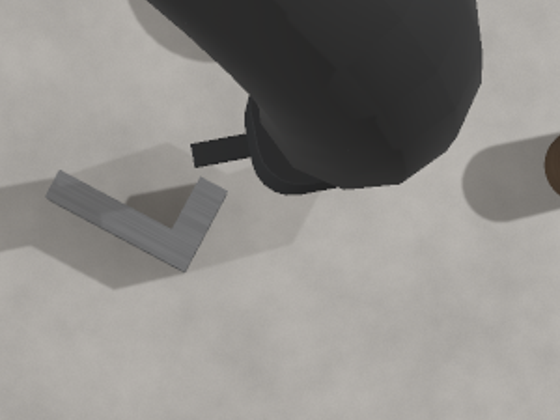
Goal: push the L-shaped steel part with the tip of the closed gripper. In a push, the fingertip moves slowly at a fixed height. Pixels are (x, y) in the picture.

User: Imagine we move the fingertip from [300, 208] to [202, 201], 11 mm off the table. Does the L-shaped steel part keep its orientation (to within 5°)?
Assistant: No.
